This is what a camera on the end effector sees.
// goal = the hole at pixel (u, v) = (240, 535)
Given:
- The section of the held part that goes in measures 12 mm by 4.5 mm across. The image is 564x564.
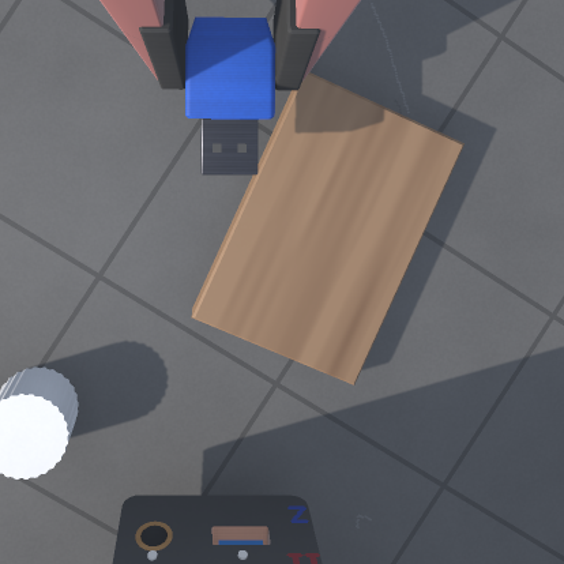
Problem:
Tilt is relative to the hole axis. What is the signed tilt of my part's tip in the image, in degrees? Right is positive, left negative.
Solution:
2.7°

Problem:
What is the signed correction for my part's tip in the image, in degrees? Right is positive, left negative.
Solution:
-2.7°

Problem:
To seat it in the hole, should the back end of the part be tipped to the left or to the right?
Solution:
right

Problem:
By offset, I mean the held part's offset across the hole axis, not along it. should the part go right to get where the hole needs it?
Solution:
yes

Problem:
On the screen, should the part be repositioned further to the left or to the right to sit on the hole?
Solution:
It should be repositioned further to the right.
